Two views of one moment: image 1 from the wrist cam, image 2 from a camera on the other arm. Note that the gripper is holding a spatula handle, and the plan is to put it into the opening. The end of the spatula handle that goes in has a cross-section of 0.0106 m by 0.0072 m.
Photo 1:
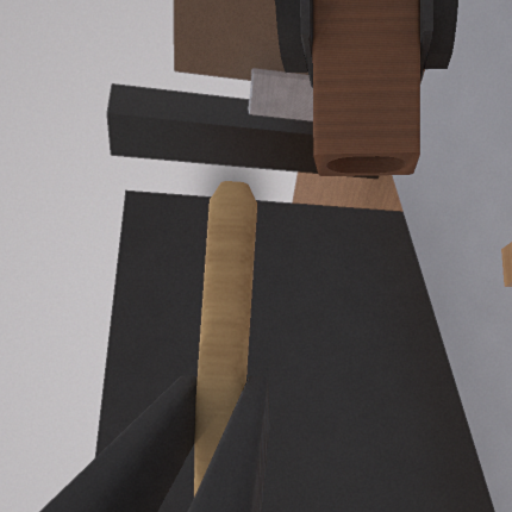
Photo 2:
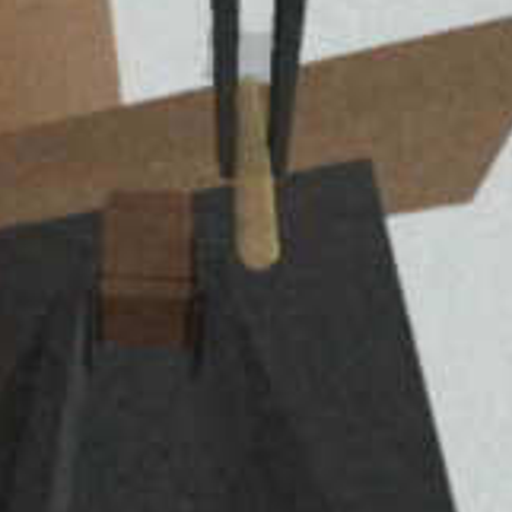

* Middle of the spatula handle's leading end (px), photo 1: (234, 184)
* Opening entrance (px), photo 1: (366, 165)
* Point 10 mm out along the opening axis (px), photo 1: (366, 215)
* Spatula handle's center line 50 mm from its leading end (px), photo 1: (220, 409)
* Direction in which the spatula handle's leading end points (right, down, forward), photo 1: [0.05, -1.00, 0.07]
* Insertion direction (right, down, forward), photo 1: [-0.01, -1.00, -0.04]
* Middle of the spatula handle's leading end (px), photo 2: (258, 262)
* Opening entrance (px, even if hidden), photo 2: (147, 218)
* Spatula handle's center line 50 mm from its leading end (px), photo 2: (251, 156)
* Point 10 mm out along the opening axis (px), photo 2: (147, 199)
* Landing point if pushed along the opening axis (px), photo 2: (258, 263)
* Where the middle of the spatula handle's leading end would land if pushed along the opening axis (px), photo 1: (234, 182)
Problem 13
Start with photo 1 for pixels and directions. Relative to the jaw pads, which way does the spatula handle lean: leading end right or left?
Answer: Right
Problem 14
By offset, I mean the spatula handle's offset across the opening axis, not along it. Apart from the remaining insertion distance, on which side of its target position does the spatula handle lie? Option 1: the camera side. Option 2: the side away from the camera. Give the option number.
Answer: 2
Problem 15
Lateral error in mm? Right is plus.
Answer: -27.8 mm
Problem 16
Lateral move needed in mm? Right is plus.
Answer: 27.8 mm
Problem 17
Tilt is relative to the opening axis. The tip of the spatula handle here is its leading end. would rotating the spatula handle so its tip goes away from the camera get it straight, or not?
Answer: no
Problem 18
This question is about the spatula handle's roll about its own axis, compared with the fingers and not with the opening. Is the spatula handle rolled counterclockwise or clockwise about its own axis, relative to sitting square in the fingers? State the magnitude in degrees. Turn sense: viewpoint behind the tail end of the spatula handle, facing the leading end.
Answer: Counterclockwise, 3°
